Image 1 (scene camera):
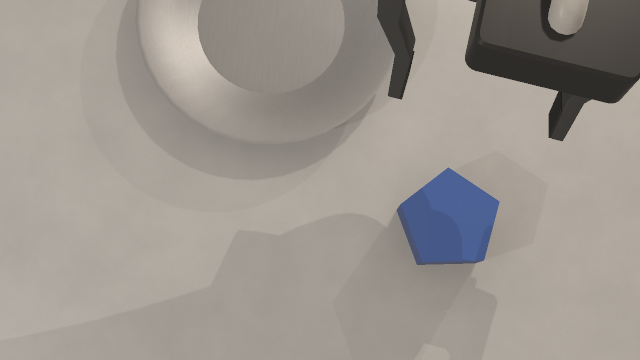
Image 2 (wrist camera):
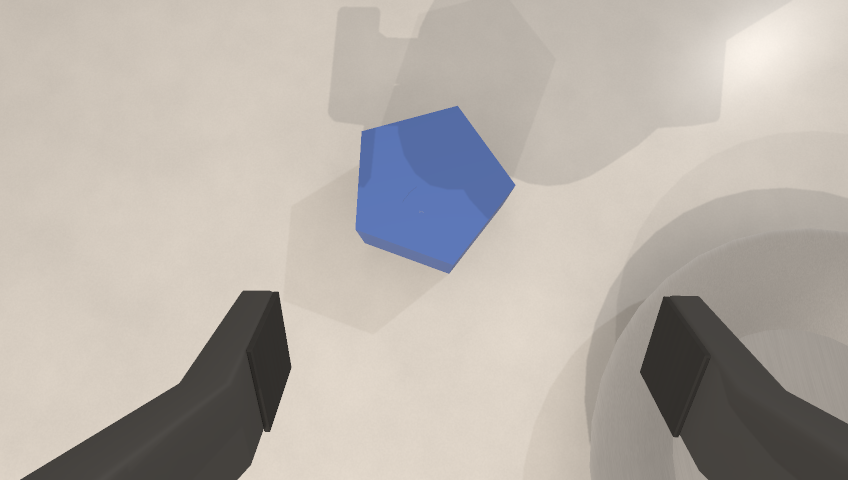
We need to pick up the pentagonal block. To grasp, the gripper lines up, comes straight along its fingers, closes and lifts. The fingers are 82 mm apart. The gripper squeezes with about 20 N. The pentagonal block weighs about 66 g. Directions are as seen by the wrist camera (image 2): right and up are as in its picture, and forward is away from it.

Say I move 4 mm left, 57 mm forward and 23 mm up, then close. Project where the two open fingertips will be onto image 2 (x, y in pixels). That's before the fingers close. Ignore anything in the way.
(320, 233) and (560, 236)

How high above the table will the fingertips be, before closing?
41 mm

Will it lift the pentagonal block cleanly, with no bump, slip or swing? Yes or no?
No

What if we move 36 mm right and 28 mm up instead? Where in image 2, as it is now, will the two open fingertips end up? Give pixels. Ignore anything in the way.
(446, 204) and (811, 209)

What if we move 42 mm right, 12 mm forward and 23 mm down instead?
(465, 414) and (793, 418)

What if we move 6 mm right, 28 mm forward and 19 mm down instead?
(336, 380) and (627, 384)

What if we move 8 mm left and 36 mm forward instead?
(294, 308) and (569, 311)

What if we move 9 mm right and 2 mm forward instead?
(326, 329) and (684, 333)

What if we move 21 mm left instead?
(191, 330) and (556, 335)

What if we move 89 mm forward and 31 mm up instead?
(347, 215) and (549, 217)
